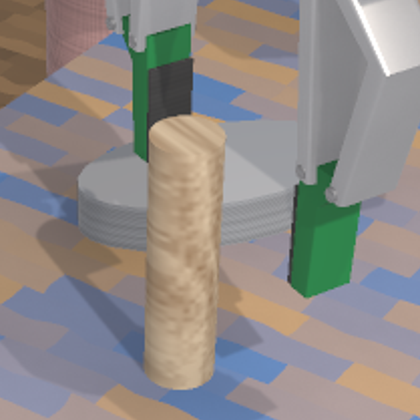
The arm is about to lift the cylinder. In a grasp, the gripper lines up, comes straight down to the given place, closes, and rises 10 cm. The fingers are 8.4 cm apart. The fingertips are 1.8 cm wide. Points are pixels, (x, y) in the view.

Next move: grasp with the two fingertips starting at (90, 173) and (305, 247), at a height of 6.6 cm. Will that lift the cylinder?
Yes
